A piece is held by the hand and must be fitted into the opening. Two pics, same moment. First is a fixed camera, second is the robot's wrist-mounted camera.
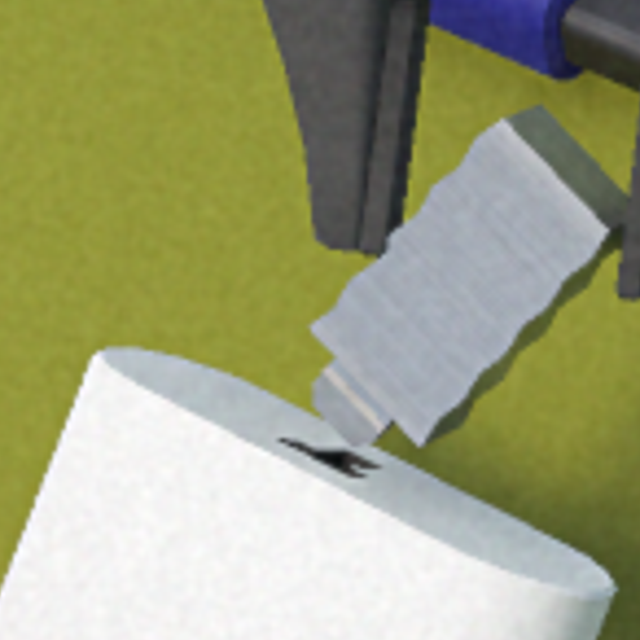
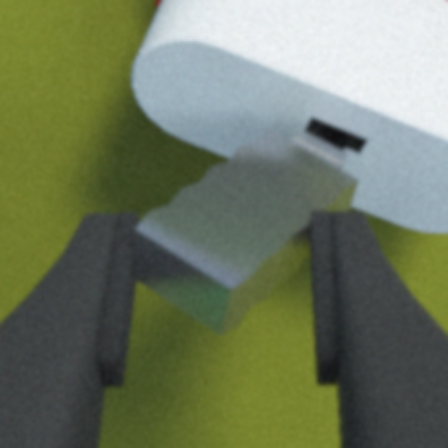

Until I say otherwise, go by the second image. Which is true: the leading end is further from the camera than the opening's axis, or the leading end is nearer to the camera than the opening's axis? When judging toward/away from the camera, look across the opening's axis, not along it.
Nearer
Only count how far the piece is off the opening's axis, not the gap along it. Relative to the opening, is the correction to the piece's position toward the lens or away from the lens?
Away from the lens
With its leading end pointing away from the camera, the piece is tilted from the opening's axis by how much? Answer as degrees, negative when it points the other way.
12
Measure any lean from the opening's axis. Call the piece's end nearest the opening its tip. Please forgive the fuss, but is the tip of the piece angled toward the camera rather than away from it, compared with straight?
No
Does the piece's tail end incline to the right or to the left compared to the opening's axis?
Left
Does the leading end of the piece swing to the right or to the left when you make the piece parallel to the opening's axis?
Left
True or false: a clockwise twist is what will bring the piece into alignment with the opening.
True
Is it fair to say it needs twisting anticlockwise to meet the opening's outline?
No
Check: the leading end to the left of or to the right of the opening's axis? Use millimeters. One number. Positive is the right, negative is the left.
0.2
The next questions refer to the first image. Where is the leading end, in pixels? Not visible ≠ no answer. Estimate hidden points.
(345, 421)
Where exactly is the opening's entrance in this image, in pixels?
(339, 458)
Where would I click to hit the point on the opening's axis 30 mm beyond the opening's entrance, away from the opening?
(483, 93)
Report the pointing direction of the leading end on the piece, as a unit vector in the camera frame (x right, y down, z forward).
[-0.65, 0.71, 0.27]
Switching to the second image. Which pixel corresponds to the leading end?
(327, 159)
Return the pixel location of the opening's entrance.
(329, 147)
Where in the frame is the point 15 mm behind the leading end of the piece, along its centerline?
(255, 218)
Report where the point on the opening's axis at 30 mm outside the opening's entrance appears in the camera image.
(277, 357)
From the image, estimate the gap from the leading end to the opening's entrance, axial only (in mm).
3.1
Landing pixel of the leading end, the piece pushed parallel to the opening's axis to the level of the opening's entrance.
(332, 140)
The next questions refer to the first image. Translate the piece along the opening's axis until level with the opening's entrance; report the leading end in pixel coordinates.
(331, 458)
